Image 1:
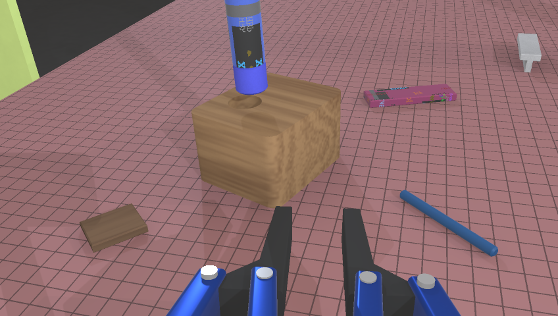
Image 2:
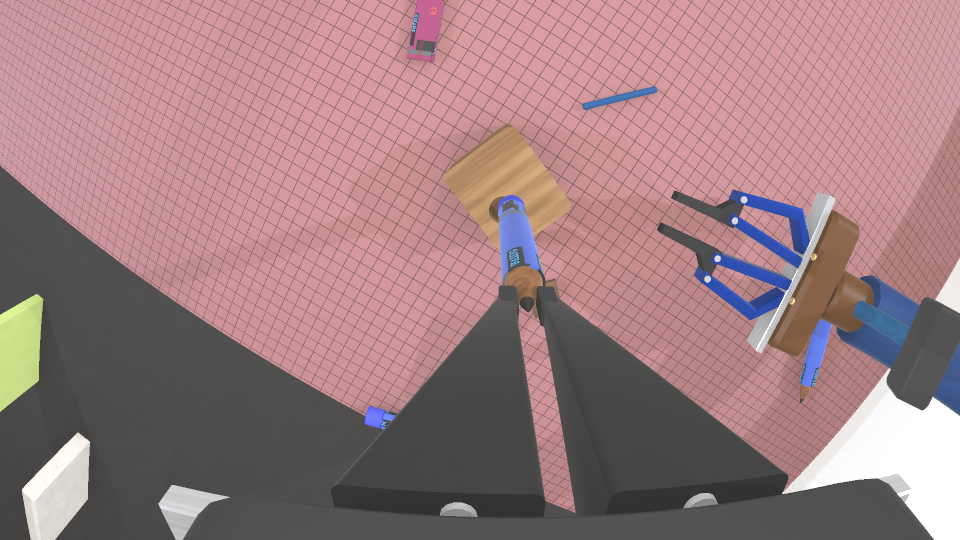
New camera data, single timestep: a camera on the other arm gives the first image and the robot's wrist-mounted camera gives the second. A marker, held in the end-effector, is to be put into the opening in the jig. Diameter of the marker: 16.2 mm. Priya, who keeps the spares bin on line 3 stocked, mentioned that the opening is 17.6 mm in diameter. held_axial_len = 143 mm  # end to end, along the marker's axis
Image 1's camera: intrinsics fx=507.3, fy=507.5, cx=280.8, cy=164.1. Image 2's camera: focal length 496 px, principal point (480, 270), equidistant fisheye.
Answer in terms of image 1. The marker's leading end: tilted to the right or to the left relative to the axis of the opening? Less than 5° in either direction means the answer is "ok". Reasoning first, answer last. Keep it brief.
Leading end at (251, 89)
30 mm back along its center line: (245, 30)
If it were straight, that would be at (247, 30)
The difference has a component of 1.8 px to the left
At about 2.11 px/mm, that's 1.8 / 2.11 = 0.9 mm
Its rear end leans asin(0.9 / 30) = 2° that way, so its leading end points to the right
Final answer: ok

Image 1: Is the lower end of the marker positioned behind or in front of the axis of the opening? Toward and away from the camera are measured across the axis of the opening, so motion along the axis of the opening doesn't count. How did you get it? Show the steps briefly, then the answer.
Image 1: leading end at (251, 89), opening at (244, 101)
Image 2: leading end at (511, 207), opening at (503, 210)
Let g be the gap along the axis, d the offset away from image 1's camera, and s the offset to the right in image 1
s ≈ 4.1 mm
In image 1 it looks 6.1 mm out along the axis: 0.91 g + 0.41 d = 6.1
In image 2 it looks 4.9 mm across the axis (right is positive): -0.94 d + 0.33 s = 4.9
Solving: g = 8.4 mm, d = -3.8 mm
Final answer: In front
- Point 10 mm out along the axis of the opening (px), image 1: (243, 83)
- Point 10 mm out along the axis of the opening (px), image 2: (503, 213)
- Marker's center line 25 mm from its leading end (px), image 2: (513, 218)
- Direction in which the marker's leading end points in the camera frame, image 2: [0.02, -0.35, 0.94]
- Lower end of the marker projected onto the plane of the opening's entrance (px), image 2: (510, 205)
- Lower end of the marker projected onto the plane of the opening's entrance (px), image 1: (253, 104)

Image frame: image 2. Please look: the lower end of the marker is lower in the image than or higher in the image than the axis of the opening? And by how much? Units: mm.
Higher, 3.3 mm

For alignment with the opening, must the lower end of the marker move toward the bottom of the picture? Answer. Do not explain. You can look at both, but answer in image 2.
Yes
